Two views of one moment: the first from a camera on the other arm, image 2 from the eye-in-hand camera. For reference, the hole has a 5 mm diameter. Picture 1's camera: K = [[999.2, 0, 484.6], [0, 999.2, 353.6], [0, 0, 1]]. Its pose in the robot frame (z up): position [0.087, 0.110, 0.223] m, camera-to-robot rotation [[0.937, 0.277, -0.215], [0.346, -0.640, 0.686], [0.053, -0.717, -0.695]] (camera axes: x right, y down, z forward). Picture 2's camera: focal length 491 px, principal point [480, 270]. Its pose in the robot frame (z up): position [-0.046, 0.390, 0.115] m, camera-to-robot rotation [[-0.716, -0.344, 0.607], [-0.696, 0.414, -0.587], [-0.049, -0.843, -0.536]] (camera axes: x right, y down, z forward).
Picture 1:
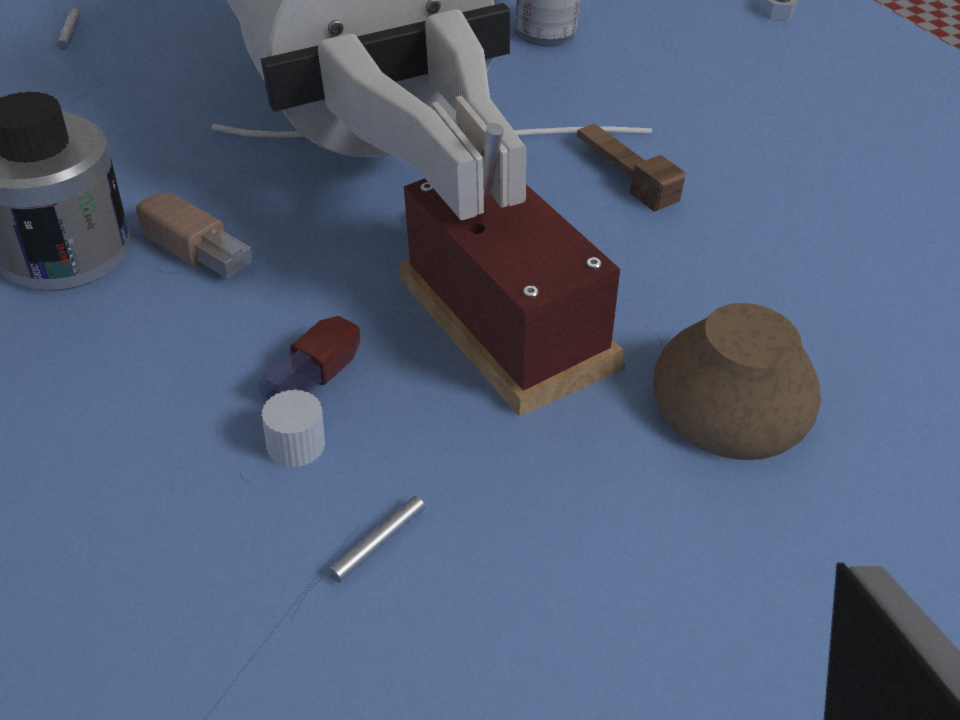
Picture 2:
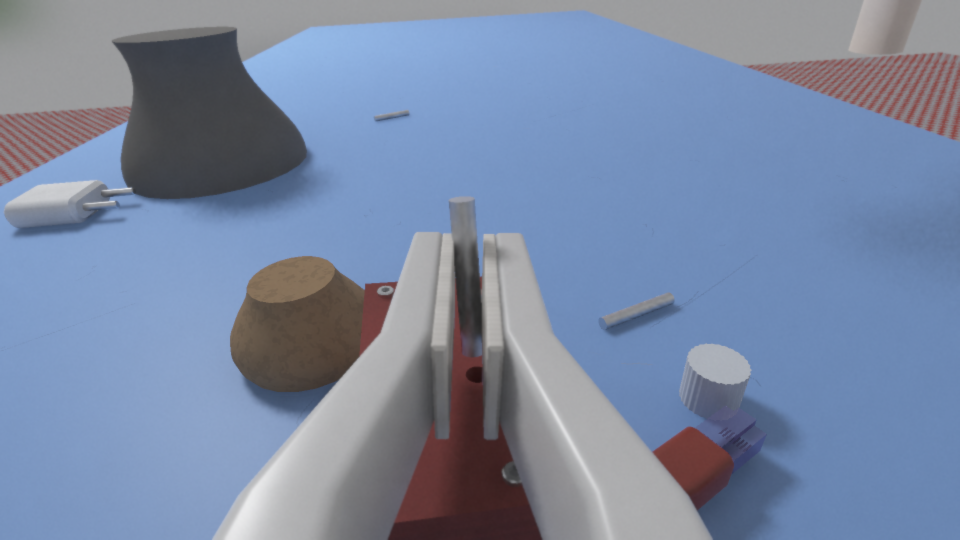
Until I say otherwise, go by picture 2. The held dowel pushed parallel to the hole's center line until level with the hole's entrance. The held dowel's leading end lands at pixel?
[472, 375]
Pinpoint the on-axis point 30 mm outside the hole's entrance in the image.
[480, 250]
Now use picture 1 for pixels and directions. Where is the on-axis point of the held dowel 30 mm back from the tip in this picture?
[494, 132]
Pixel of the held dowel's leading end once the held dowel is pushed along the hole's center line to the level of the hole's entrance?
[479, 227]
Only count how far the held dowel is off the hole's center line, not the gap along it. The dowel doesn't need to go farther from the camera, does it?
No, it doesn't.
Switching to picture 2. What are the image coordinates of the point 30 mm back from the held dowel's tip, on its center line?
[462, 206]
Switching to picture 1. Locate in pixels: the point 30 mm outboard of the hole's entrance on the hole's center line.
[475, 144]
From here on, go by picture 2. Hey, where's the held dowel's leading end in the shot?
[473, 351]
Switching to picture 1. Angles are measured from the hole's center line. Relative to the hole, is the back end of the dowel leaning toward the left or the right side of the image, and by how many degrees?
Toward the right side, 9 degrees
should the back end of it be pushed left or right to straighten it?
left
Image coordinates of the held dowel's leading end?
[478, 209]
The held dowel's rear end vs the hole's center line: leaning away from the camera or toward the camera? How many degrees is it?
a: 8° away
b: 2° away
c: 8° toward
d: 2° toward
c
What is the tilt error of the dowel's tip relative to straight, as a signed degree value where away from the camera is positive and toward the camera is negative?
+8°
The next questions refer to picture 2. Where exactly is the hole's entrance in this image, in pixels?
[477, 374]
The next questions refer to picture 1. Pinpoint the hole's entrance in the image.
[476, 228]
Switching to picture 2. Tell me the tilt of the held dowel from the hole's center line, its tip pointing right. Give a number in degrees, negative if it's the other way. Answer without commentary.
5
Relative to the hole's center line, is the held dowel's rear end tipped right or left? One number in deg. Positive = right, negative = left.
-5
